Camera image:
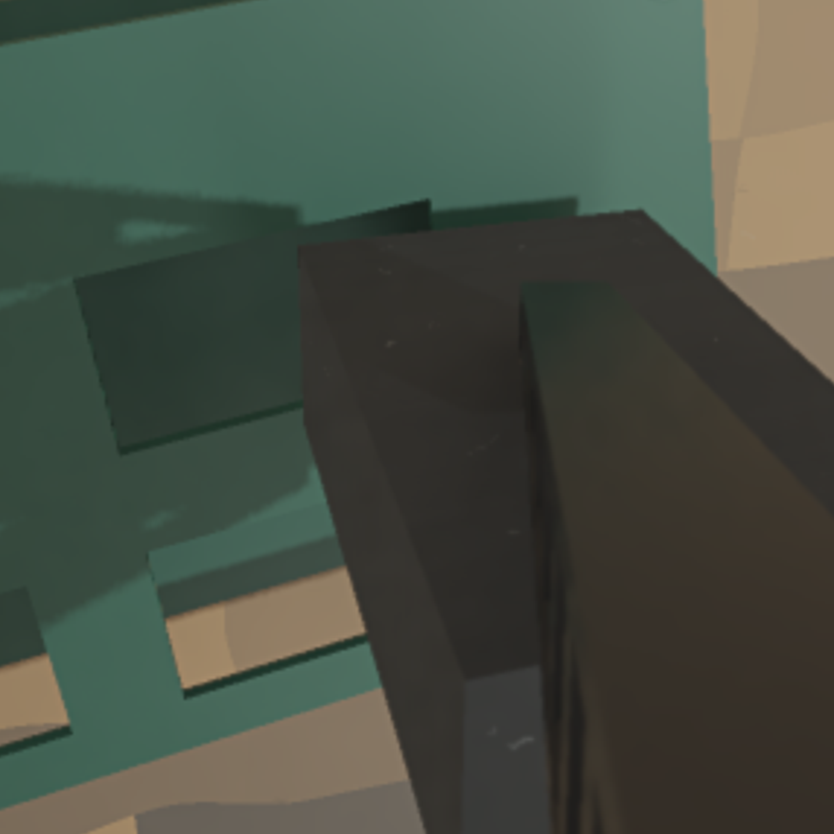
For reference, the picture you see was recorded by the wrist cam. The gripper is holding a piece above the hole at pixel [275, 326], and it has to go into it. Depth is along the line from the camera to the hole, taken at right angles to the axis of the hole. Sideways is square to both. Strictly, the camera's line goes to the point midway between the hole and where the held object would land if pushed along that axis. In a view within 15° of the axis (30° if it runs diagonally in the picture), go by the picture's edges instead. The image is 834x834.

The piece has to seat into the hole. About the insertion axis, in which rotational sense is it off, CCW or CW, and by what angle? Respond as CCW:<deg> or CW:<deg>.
CW:8

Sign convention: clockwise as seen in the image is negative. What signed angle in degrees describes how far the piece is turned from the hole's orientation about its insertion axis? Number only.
-8

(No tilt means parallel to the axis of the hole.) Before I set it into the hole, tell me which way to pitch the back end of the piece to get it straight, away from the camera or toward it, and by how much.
Toward the camera by 2°

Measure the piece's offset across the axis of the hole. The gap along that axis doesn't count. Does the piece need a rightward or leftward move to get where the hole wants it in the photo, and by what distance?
Leftward, 21.6 mm

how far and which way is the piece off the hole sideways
21.6 mm right
